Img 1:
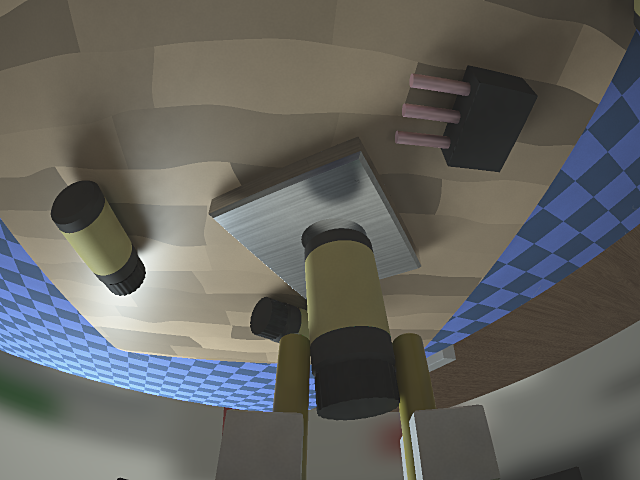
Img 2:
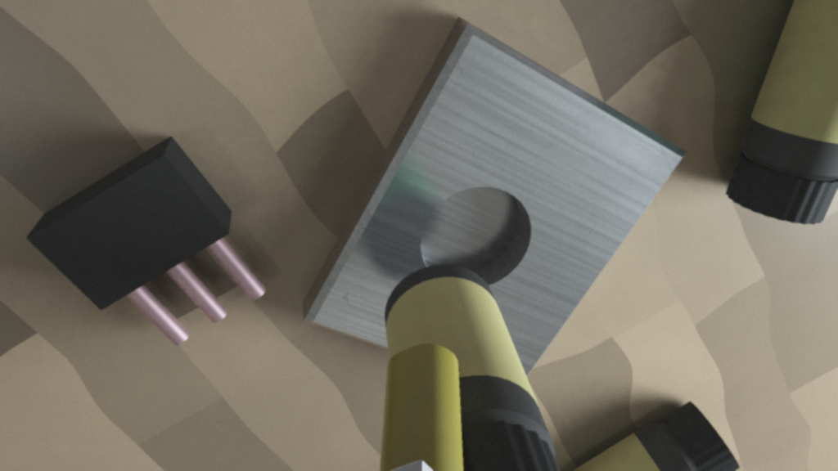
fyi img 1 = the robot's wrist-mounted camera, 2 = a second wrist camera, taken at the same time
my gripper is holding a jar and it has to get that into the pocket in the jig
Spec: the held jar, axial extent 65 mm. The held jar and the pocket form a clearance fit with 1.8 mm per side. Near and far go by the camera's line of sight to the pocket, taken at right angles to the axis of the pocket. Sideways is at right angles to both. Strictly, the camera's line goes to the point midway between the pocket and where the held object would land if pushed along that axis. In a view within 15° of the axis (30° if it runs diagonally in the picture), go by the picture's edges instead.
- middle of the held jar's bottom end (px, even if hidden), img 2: [438, 308]
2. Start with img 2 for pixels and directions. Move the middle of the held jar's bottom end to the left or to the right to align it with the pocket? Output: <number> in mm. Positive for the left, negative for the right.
-16.7
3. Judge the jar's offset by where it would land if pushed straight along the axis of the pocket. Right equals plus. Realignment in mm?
16.7 mm
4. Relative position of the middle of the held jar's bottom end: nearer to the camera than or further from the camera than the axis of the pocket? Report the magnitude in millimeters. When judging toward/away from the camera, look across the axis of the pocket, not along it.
2.1 mm further
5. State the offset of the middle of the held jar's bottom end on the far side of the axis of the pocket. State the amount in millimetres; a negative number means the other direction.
2.1
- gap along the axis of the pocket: 17.0 mm
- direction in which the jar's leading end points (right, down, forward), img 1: [-0.07, -0.75, 0.66]
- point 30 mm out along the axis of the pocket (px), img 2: [514, 299]
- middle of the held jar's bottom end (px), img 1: [337, 247]
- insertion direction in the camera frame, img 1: [-0.02, -0.79, 0.61]
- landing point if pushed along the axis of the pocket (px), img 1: [335, 215]
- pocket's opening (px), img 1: [334, 239]
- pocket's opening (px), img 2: [476, 239]
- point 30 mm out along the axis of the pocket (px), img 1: [337, 296]
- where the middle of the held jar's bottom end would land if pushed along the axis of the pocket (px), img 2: [424, 274]
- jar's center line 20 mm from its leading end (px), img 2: [451, 358]
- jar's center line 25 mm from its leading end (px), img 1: [345, 300]
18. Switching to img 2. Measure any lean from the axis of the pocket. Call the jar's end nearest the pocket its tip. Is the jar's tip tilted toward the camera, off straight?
No.
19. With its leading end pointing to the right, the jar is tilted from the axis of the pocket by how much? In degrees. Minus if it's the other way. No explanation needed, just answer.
5
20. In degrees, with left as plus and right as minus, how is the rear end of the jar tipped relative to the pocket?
+5°
